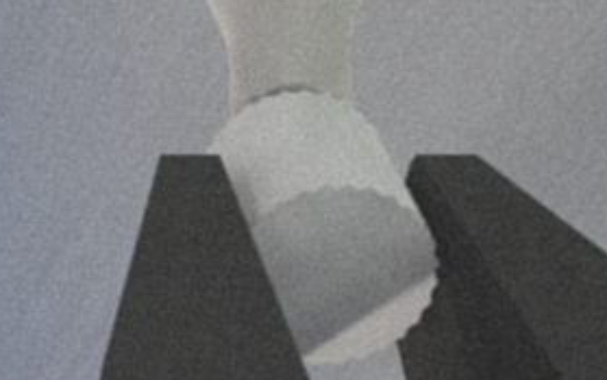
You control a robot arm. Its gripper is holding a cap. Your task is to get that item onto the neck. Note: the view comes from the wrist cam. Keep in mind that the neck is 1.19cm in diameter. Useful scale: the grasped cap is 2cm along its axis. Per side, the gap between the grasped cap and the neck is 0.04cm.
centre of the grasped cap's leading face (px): x=292, y=174
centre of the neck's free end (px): x=292, y=136
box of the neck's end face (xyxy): [229, 85, 357, 185]
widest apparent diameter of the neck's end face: 128 px
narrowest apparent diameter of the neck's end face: 100 px
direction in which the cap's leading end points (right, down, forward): [0.06, -0.46, 0.89]
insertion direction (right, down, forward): [0.16, -0.65, 0.75]
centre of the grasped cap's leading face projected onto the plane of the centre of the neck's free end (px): x=290, y=145
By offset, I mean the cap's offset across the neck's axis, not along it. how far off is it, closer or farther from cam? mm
farther, 1.1 mm
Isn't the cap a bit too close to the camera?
No
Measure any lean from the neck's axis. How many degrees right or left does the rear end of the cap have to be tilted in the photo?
8° left.
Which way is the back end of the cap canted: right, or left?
It's canted right.
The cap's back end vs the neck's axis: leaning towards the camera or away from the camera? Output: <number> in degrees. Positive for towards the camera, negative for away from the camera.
12
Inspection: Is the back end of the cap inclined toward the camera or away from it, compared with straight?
The back end is inclined 12° toward the camera.
